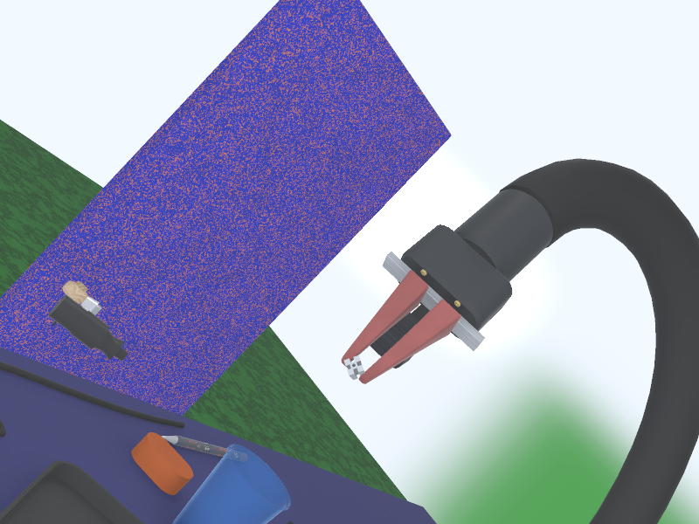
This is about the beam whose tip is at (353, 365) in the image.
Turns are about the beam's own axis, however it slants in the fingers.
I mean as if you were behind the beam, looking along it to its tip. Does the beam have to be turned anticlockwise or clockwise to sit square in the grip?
Clockwise
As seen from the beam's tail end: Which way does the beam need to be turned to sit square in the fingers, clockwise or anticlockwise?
Clockwise
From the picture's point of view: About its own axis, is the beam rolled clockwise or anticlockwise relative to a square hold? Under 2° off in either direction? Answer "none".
Clockwise
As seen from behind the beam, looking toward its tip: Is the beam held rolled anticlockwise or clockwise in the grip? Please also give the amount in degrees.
Anticlockwise, 26°
